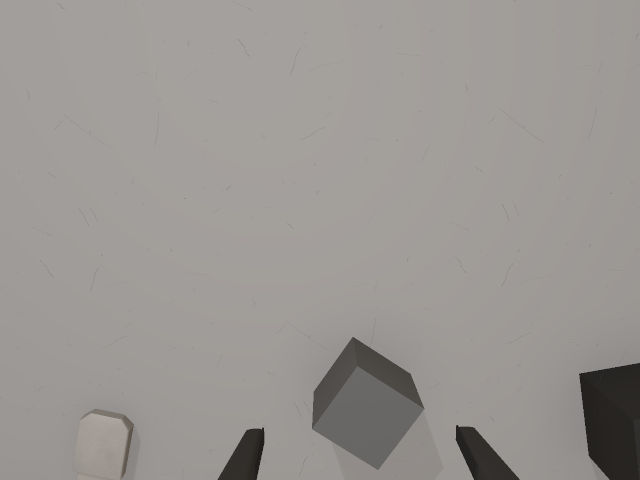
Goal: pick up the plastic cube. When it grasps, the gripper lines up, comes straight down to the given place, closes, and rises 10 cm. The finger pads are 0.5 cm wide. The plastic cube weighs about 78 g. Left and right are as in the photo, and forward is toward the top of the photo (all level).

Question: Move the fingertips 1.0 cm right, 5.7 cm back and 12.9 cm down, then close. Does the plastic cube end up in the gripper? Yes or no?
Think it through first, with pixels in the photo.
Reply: Open fingertips: [309, 403] and [412, 401]
Their height above the table: 1.9 cm
Way in: clear.
The fingers overlap it by 2.5 cm from their tips.
Width at the pads: 5.6 cm
Once gripped, the pads press on it about 15° from head-on.
Weight: about 78 g
Center of mass: [364, 399], 0.5 cm horizontally from the middle of where it's gripped
The pads can hold that.
Answer: Yes

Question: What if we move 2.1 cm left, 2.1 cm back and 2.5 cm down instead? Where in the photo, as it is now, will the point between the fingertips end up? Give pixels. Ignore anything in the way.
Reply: [300, 448]

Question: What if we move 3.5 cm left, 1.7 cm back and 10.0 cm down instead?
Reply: [280, 359]
